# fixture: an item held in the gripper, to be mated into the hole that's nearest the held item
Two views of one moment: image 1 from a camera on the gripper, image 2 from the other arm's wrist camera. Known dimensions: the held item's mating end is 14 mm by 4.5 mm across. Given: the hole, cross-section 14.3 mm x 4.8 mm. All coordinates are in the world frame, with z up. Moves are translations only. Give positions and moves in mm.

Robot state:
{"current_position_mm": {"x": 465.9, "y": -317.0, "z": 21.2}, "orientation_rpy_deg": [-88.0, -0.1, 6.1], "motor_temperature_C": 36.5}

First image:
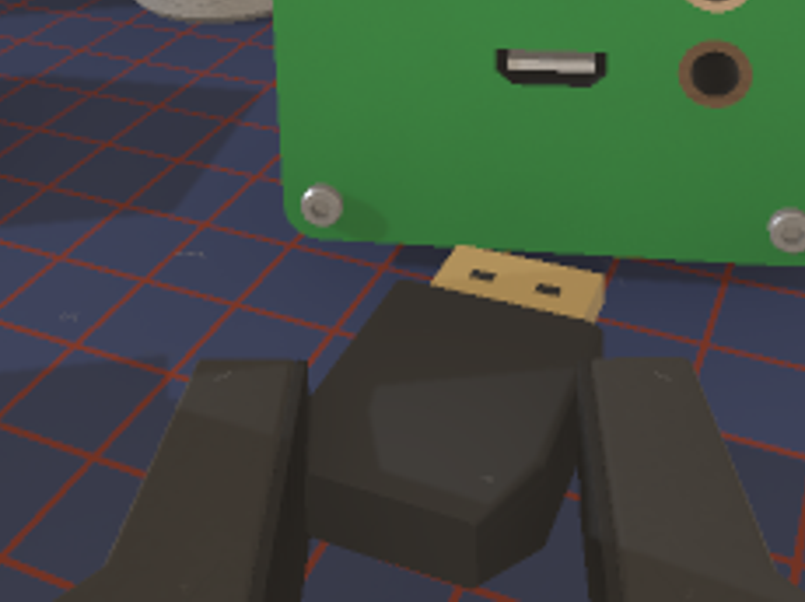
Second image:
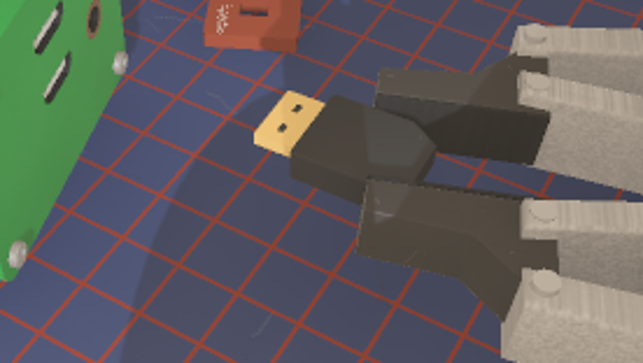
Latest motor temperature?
36.5 C
